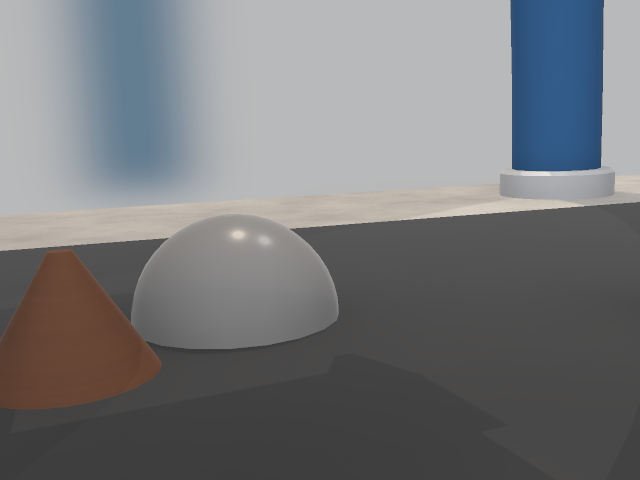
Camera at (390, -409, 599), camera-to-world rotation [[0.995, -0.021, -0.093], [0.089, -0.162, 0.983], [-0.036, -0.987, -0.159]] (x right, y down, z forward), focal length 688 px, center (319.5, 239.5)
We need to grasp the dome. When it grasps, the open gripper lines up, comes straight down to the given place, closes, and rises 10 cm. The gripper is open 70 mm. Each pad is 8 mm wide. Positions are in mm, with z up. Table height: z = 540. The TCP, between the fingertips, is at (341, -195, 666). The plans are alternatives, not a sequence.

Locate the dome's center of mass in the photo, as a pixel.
(234, 279)

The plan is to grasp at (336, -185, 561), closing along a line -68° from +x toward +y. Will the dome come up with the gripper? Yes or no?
No

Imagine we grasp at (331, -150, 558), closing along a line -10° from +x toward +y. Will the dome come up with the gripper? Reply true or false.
false
